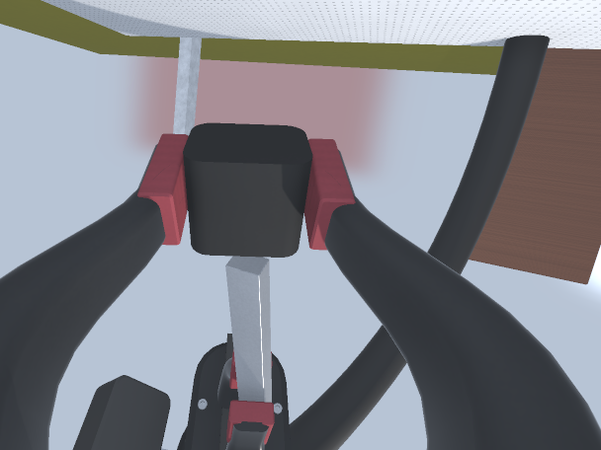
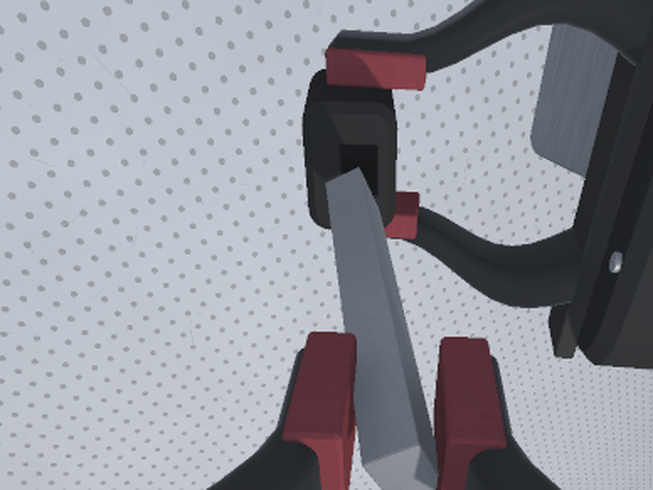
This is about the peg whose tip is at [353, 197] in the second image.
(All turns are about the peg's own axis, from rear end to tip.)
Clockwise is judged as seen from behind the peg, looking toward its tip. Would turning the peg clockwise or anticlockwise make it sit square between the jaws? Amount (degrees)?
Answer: 24 degrees clockwise
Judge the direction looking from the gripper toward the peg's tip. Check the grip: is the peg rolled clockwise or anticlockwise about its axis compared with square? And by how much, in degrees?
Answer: 24 degrees anticlockwise
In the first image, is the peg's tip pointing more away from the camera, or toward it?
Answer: Toward
